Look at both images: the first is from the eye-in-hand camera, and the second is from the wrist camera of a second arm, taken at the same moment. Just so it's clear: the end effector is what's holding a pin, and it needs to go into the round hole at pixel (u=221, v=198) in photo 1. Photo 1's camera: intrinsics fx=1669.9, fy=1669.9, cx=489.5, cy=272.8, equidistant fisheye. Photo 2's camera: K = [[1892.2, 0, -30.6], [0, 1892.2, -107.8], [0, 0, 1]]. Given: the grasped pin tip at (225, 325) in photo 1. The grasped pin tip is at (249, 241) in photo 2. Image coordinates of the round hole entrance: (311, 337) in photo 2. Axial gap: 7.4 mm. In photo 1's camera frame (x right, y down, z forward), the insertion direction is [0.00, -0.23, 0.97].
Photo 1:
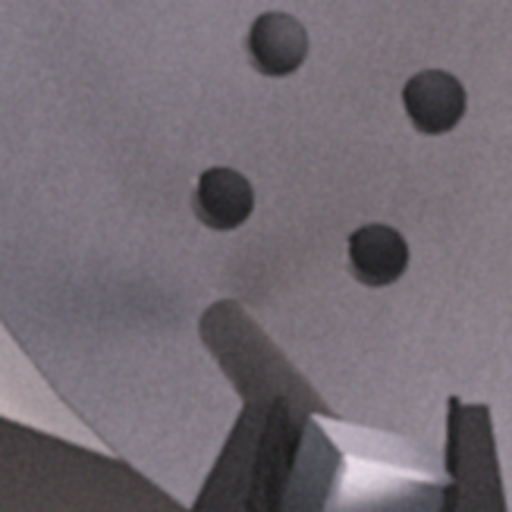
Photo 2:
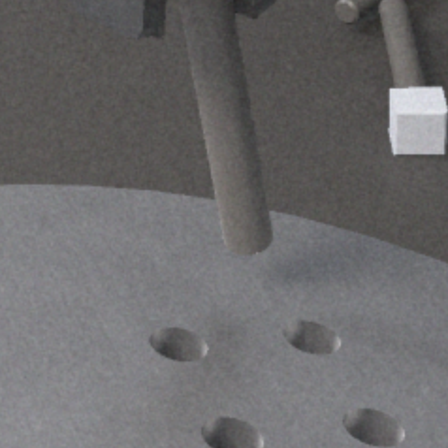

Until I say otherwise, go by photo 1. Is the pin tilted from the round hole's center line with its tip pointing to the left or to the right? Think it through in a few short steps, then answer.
Tip at (225, 325)
50 mm back along its center line: (358, 499)
If it were straight, that would be at (132, 487)
The difference has a component of 219.6 px to the right
At about 12.16 px/mm, that's 219.6 / 12.16 = 18.1 mm
Its tail end leans asin(18.1 / 50) = 21° that way, so its tip points to the left
Answer: left

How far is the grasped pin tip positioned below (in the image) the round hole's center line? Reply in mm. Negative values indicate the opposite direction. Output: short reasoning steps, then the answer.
Tip at (225, 325), round hole at (221, 198)
Gap along the axis ≈ 7.4 mm
Pushed straight in, it lands at (235, 308)
Its miss has a component of 109.7 px toward the bottom of the picture
Scale that way ≈ 8.68 px/mm
Offset = 109.7 / 8.68 = 12.6 mm
Answer: 12.6

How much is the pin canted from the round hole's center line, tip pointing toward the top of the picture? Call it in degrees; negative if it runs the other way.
2

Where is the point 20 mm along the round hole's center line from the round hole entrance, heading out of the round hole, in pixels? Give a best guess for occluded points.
(190, 236)

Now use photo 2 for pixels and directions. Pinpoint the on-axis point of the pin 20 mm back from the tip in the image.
(228, 124)

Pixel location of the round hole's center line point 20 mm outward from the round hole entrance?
(340, 203)

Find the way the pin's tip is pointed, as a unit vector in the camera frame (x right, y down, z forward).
[0.21, 0.84, 0.51]

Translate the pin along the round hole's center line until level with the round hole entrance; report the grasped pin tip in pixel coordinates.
(239, 289)

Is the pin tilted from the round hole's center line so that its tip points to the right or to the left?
right

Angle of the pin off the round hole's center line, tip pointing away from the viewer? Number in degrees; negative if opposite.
15

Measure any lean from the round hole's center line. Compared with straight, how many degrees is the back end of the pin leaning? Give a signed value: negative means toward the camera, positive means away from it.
-15°
